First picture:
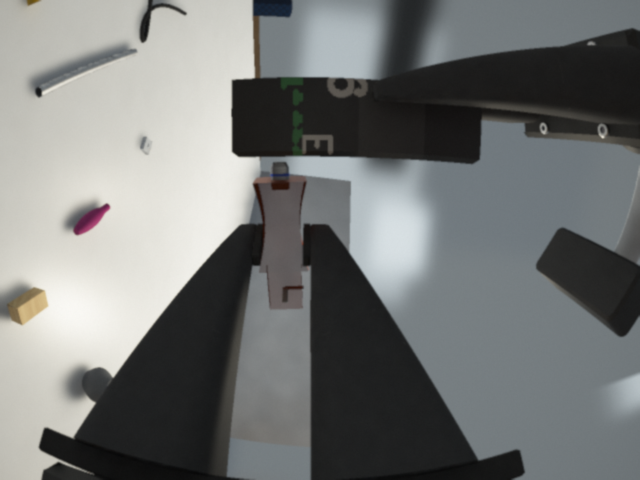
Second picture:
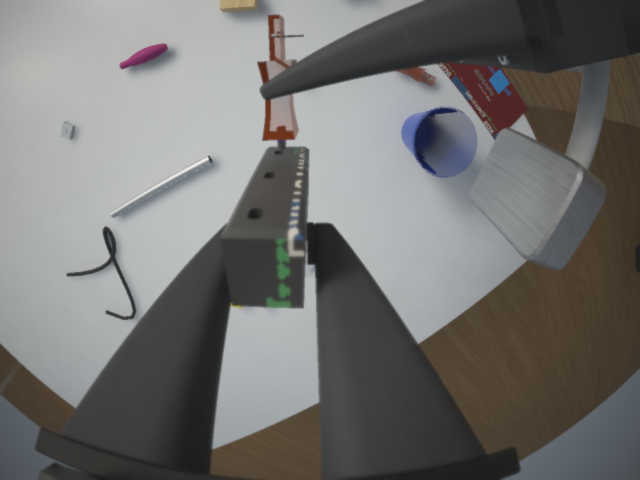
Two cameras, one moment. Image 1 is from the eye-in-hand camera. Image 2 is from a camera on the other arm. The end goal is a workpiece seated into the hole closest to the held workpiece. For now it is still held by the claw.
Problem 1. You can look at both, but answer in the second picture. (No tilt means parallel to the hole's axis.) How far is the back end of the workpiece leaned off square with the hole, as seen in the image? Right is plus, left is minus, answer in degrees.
-2°
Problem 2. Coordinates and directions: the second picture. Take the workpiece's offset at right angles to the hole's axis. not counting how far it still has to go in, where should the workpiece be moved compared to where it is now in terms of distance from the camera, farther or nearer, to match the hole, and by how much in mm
farther, 1 mm
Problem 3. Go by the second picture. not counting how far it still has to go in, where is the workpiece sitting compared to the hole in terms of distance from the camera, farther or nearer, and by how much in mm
nearer, 1 mm
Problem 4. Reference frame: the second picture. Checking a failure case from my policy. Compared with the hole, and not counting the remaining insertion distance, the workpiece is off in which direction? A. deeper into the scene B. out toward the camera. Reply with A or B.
B
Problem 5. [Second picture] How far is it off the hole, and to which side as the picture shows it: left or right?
1 mm to the right
